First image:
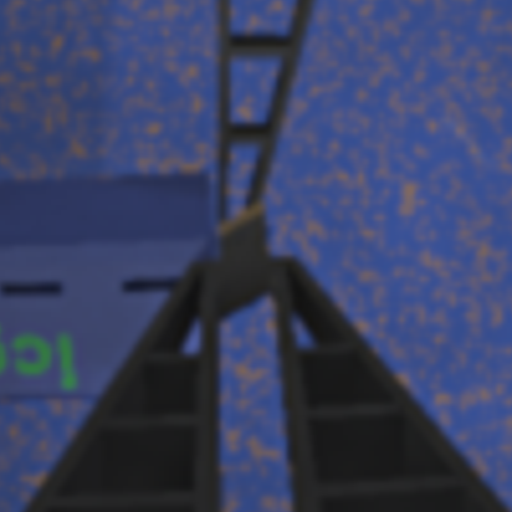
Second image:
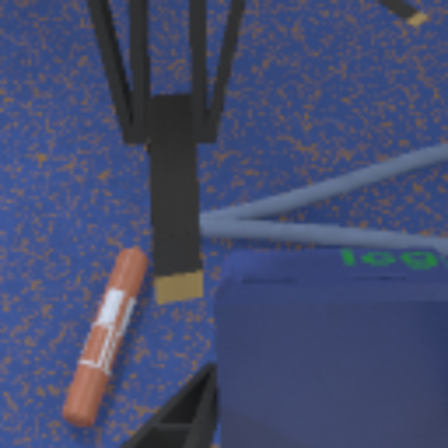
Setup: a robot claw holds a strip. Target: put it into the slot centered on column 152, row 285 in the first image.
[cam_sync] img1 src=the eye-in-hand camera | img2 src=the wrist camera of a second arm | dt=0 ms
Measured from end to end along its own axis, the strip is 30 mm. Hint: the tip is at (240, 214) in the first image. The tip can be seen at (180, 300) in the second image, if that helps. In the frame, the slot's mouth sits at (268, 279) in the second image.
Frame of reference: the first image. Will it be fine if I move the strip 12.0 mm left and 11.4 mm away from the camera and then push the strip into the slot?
Not yet. Turn the strip 27.9° clockwise, as seen from its tail end. Then make that move, and slide it straight in.
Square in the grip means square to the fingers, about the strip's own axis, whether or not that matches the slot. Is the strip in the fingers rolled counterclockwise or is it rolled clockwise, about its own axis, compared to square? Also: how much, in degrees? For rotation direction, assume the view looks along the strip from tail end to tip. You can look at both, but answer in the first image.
counterclockwise, 27.9°
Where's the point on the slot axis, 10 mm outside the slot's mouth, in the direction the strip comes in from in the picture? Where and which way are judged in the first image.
(149, 316)
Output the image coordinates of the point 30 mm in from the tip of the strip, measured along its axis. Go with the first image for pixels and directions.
(246, 305)
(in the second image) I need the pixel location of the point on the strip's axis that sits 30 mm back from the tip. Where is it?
(171, 96)
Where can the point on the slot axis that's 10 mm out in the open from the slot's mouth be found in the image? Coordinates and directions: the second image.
(267, 217)
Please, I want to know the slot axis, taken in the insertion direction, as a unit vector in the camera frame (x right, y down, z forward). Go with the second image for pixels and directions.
[0.00, 0.97, 0.25]
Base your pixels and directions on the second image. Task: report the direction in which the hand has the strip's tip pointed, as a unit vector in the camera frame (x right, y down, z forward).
[0.00, 0.97, 0.25]
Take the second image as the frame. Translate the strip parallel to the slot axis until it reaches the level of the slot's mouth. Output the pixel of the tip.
(180, 301)
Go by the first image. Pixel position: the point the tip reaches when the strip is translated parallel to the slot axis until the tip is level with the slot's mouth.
(240, 214)
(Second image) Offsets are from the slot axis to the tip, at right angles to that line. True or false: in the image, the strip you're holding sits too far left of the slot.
True
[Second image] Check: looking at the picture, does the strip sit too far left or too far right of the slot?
Too far left
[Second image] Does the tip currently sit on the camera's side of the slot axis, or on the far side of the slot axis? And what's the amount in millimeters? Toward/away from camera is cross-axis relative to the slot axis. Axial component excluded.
camera's side, 9.3 mm
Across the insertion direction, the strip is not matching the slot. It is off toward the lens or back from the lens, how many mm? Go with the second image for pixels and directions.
Toward the lens, 9.3 mm.
